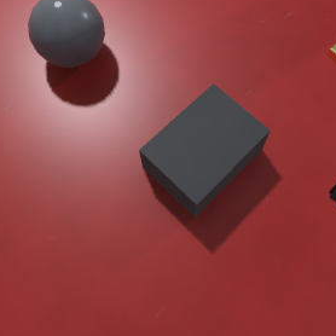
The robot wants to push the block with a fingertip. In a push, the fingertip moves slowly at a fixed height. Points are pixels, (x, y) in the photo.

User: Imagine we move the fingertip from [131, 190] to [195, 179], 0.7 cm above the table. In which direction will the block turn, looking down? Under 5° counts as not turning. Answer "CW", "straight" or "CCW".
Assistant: CCW

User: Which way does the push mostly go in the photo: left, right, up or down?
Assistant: right
